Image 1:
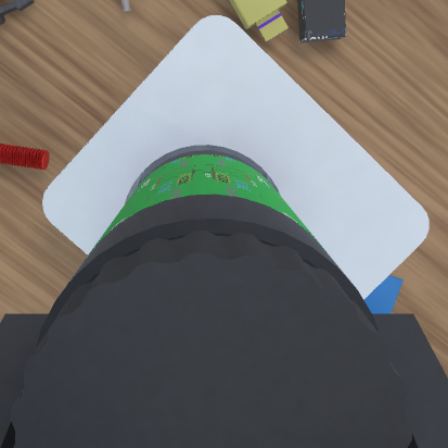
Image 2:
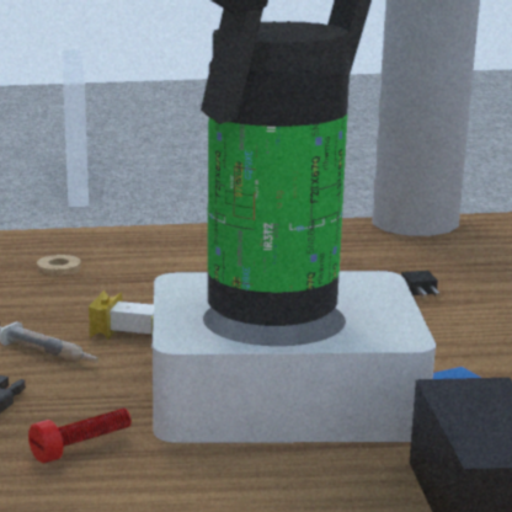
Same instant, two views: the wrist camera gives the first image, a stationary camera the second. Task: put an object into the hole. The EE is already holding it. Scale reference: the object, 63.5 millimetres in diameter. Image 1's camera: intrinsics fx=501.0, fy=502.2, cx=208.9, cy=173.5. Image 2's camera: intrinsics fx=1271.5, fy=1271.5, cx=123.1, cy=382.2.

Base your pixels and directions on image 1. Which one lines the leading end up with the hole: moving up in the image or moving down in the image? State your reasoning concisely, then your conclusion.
Leading end at (205, 227), hole at (204, 227)
Gap along the axis ≈ 7.4 mm
Pushed straight in, it lands at (204, 223)
Its miss has a component of 4.4 px up in the image
Scale that way ≈ 2.32 px/mm
Offset = 4.4 / 2.32 = 1.9 mm
Answer: Down

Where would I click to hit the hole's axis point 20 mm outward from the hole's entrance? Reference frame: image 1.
(204, 240)

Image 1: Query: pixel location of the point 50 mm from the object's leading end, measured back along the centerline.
(206, 268)

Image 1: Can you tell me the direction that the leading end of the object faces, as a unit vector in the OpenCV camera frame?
[-0.02, -0.15, 0.99]

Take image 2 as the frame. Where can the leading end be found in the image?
(271, 303)

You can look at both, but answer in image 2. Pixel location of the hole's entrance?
(273, 318)

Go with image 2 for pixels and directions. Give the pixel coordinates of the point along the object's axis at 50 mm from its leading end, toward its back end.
(274, 204)

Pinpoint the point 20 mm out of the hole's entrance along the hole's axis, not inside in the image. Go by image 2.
(275, 280)

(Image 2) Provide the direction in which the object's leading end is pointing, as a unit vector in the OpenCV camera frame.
[0.02, 0.91, 0.41]

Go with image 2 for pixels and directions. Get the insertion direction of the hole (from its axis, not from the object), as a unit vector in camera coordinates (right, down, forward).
[0.02, 0.91, 0.41]

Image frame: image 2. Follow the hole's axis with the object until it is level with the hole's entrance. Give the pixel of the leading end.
(271, 317)

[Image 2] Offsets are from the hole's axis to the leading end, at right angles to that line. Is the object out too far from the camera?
Yes
